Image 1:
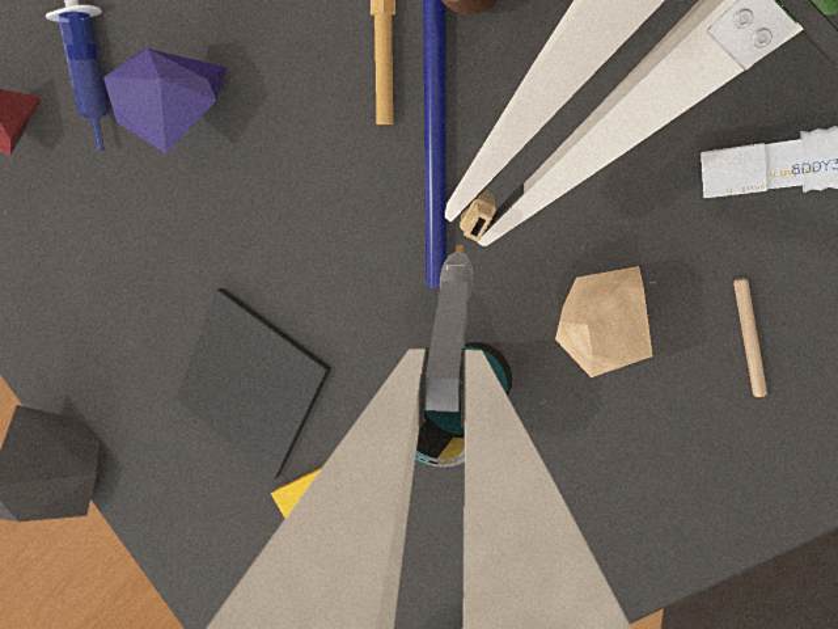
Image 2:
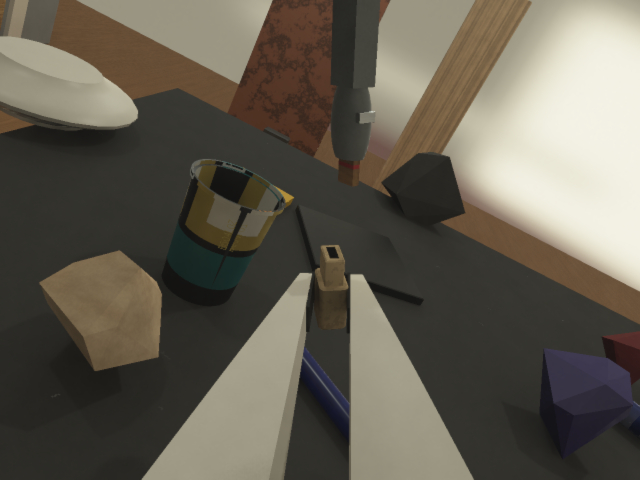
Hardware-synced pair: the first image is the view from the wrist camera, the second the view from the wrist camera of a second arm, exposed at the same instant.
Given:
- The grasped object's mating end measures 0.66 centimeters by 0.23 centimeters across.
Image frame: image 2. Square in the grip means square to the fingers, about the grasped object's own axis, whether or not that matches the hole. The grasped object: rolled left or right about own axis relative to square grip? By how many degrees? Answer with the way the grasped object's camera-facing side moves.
0°

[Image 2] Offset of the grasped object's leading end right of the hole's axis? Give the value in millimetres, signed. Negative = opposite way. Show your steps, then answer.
Tip at [348, 183], hole at [332, 252]
Gap along the axis ≈ 20.2 mm
Pushed straight in, it lands at [344, 244]
Its miss has a component of 11.5 px right
Scale that way ≈ 3.3 px/mm
Offset = 11.5 / 3.3 = 3.5 mm
Answer: 3.5

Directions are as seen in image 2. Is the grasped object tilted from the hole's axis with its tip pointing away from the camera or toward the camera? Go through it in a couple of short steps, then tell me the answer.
If it were straight, the grasped object would be seen about 68° from end-on
It's seen about 74° from end-on
Its rear end leans 74 - 68 = 6° away from the camera, so its tip points toward the camera
Answer: Toward

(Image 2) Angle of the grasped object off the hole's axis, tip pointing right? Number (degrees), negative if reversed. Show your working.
Tip at [348, 183]
30 mm back along its center line: [353, 74]
If it were straight, that would be at [354, 76]
The difference has a component of 1.6 px left
At about 3.8 px/mm, that's 1.6 / 3.8 = 0.4 mm
Its rear end leans asin(0.4 / 30) = 1° that way, so its tip points right
Answer: 1

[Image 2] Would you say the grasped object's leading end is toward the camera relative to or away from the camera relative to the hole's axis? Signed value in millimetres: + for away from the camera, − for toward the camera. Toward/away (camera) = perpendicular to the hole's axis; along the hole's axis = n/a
5.3

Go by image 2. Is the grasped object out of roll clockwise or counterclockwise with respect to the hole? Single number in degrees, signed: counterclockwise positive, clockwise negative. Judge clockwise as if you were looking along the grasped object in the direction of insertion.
27
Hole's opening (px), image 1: [478, 226]
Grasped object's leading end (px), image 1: [460, 253]
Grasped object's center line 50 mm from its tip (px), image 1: [448, 340]
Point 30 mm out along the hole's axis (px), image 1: [479, 260]
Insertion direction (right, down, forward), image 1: [0.07, -0.46, 0.89]
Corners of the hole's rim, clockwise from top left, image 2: [326, 247], [334, 246], [339, 258], [329, 258]
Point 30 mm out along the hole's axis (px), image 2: [337, 156]
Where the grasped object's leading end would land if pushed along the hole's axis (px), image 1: [460, 231]
